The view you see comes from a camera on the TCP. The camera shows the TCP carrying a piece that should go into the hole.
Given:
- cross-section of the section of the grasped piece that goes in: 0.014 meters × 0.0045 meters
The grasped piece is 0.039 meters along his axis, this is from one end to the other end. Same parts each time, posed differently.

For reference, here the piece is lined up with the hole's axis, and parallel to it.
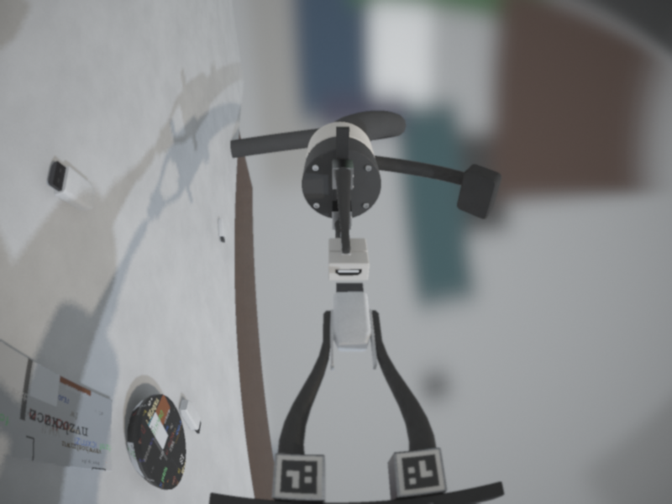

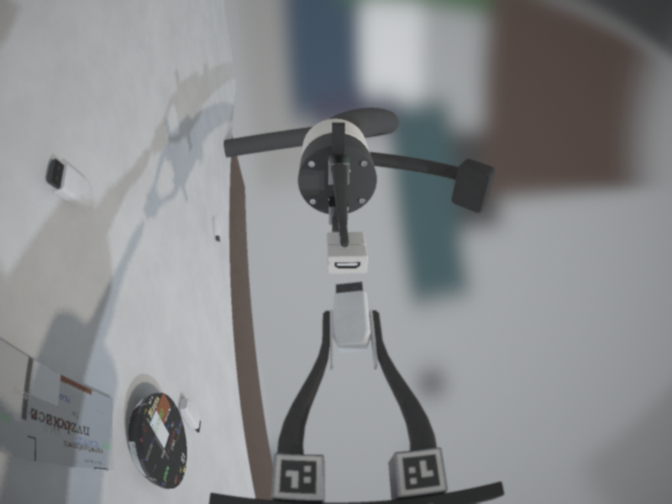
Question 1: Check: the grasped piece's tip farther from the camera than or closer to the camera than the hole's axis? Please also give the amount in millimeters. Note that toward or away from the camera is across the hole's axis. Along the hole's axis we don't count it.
2 mm farther

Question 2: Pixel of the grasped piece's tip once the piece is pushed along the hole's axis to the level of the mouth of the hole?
(347, 267)

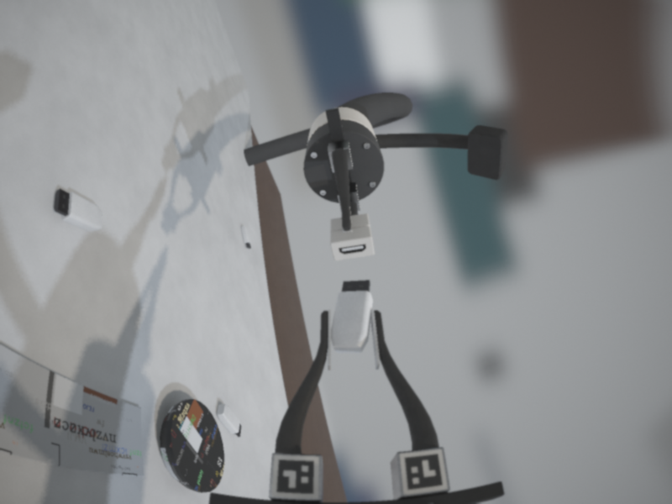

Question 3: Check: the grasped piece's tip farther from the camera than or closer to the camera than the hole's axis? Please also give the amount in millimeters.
11 mm farther

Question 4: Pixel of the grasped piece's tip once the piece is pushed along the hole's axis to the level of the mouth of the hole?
(355, 264)

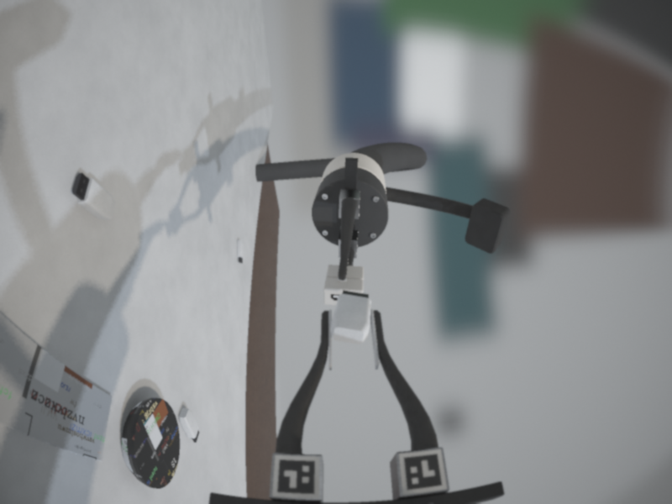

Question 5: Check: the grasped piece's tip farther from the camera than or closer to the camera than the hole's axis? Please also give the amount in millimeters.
9 mm closer

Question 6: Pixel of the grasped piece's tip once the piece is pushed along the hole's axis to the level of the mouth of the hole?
(355, 287)

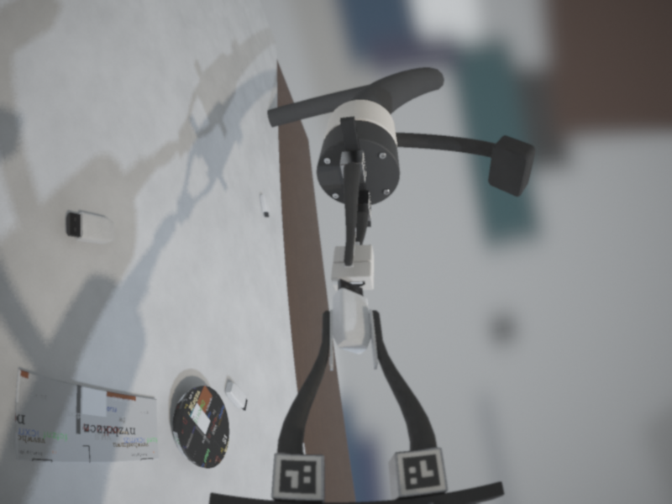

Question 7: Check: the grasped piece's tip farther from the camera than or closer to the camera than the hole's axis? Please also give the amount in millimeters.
6 mm closer

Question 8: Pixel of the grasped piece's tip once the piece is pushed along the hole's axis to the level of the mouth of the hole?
(349, 277)

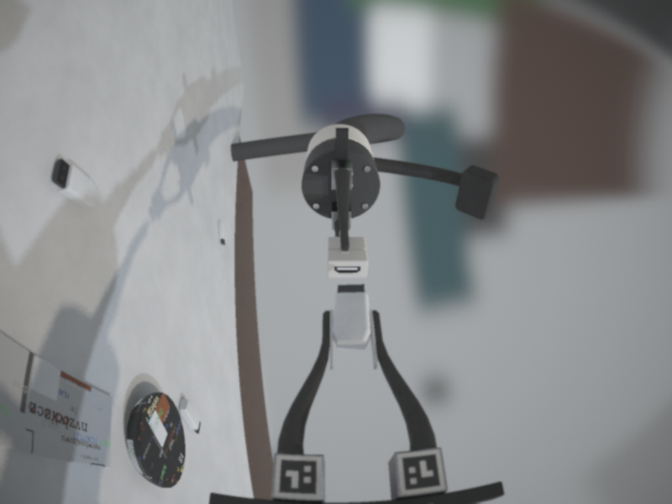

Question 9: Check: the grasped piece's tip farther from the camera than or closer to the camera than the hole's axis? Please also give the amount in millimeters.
1 mm farther

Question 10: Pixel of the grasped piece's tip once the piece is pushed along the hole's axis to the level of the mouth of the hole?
(350, 271)

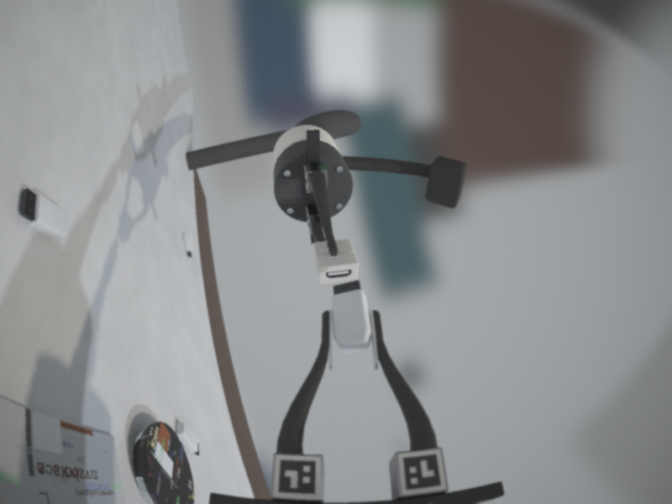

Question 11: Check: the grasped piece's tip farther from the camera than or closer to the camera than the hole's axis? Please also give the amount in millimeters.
2 mm closer

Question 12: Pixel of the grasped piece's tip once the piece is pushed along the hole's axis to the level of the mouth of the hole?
(342, 270)

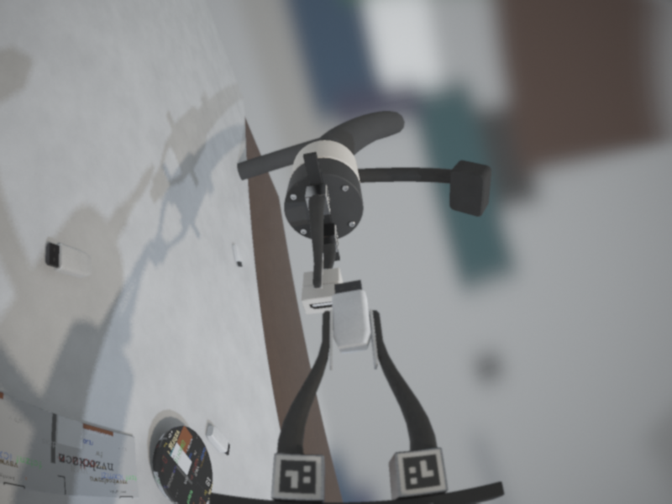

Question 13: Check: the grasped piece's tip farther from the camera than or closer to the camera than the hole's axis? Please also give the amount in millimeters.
17 mm closer

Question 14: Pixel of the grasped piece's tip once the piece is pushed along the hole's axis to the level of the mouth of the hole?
(348, 283)
